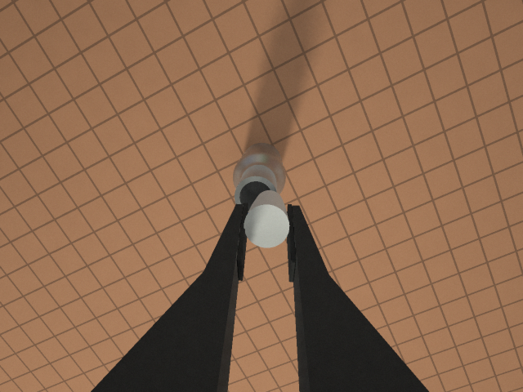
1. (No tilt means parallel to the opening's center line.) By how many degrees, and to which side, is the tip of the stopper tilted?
2° to the right
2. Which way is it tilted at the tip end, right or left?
right
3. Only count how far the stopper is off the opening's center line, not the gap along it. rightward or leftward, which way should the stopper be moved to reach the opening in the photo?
leftward
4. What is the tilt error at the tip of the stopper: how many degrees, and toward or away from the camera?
2° away from the camera
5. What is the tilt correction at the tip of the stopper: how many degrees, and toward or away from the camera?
2° toward the camera
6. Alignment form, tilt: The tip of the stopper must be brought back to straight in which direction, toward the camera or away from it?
The tip must be brought back 2° toward the camera.
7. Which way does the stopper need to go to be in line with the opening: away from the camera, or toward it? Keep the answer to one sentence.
It needs to go toward the camera.
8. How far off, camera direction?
1.9 mm too far from the camera.
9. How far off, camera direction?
1.9 mm too far from the camera.
